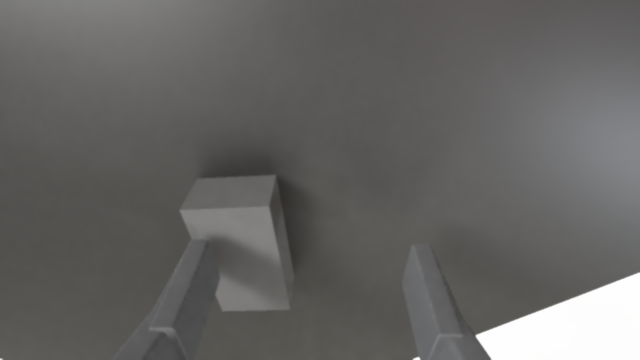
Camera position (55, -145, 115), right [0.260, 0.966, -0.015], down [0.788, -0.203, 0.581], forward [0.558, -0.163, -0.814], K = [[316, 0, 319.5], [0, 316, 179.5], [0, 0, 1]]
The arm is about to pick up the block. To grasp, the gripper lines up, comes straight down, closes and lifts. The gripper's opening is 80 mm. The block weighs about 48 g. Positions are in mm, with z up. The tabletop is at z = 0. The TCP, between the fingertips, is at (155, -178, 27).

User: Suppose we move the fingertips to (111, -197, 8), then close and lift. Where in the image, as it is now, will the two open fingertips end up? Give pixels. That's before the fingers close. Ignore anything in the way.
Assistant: (136, 159) and (336, 164)

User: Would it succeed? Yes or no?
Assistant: No
